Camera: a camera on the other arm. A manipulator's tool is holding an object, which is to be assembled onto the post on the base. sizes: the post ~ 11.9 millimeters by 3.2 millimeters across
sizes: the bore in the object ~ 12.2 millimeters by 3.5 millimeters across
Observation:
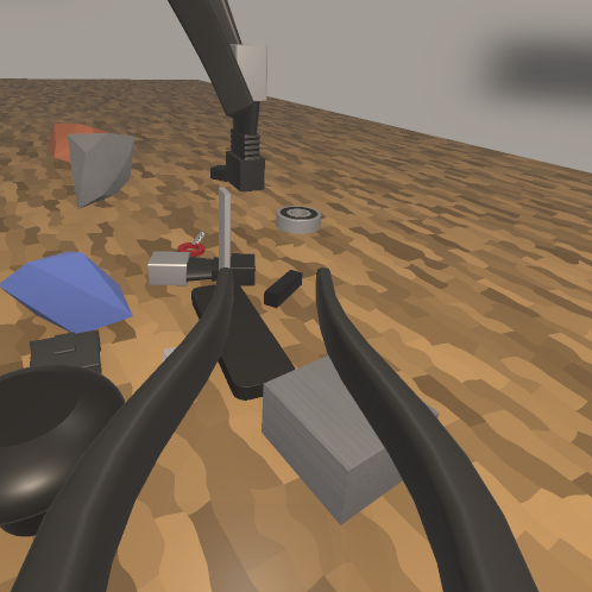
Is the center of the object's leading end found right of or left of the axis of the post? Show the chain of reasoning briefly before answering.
Leading end at x=244, y=185, post at x=224, y=190
Gap along the axis ≈ 1.1 mm
Pushed straight on, it lands at x=244, y=187
Its miss has a component of 20.4 px right
Scale that way ≈ 2.01 px/mm
Offset = 20.4 / 2.01 = 10.1 mm
So: Right
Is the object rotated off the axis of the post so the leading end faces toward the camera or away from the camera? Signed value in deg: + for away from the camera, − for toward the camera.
1
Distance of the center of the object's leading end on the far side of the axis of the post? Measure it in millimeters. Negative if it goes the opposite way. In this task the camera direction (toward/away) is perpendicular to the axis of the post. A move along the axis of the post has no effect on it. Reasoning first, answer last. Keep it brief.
Leading end at x=244, y=185, post at x=224, y=190
Gap along the axis ≈ 1.1 mm
Pushed straight on, it lands at x=244, y=187
Its miss has a component of 4.0 px away from the camera
Scale that way ≈ 0.59 px/mm
Offset = 4.0 / 0.59 = 6.8 mm
So: 6.8
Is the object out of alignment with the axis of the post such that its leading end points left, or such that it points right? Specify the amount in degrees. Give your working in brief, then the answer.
Leading end at x=244, y=185
50 mm back along its center line: x=244, y=81
If it were straight, that would be at x=247, y=81
The difference has a component of 2.6 px left
At about 2.16 px/mm, that's 2.6 / 2.16 = 1.2 mm
Its top leans asin(1.2 / 50) = 1° that way, so its leading end points right
So: Right, 1 degree
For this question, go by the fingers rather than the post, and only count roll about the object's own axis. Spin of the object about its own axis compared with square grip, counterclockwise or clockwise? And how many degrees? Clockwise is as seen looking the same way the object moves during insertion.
Counterclockwise, 31 degrees
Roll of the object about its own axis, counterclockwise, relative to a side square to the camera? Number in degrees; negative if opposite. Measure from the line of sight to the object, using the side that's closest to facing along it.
21
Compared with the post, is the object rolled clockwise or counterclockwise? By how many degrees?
Counterclockwise, 2 degrees
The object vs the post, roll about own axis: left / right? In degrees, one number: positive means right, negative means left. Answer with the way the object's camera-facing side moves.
2
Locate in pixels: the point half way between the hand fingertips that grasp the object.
x=247, y=109
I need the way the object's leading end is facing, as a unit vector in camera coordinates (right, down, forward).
[-0.02, 0.92, 0.40]
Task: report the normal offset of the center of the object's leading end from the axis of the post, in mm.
12.2 mm
